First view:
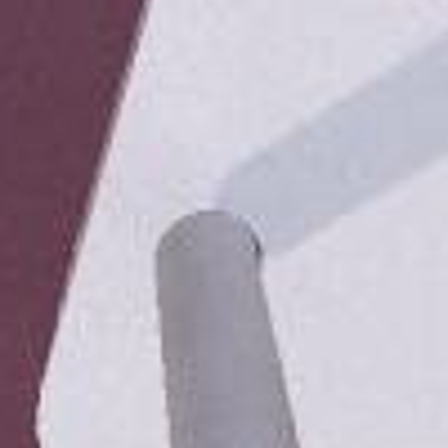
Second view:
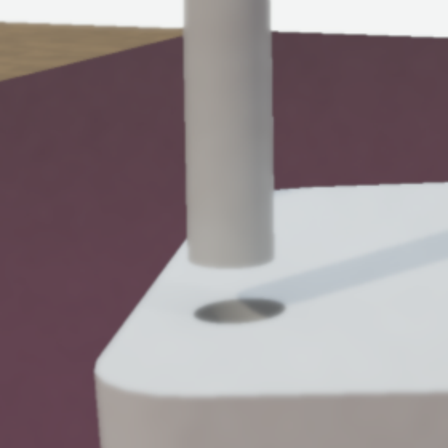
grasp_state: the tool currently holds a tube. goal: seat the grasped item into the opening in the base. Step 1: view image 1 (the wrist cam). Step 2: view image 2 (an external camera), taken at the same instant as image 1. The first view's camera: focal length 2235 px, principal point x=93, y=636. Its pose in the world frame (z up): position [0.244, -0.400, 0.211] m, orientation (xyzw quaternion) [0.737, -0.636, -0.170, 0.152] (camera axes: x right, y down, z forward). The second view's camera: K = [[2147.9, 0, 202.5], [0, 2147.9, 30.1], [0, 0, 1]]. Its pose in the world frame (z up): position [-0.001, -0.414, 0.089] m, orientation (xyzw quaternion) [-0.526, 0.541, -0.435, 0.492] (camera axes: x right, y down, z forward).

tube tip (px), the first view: x=205, y=262
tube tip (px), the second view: x=231, y=258
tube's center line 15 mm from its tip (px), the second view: x=228, y=99
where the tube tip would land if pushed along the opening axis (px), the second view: x=234, y=307
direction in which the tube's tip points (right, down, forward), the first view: [0.00, -0.44, 0.90]
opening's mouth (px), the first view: x=209, y=262
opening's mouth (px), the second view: x=239, y=310
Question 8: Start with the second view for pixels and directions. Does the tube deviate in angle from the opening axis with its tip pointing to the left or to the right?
left
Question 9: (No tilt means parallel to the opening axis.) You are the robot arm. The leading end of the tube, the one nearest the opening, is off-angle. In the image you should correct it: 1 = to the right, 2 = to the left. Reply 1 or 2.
1
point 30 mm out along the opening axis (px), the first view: x=204, y=389
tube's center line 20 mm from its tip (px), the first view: x=218, y=344
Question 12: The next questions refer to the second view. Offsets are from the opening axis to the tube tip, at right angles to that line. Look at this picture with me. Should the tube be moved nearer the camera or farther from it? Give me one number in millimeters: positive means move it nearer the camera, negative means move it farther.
+1.4 mm
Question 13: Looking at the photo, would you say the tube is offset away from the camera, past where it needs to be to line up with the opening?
Yes
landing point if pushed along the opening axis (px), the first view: x=206, y=245
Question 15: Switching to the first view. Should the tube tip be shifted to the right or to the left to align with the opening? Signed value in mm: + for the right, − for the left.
0.3
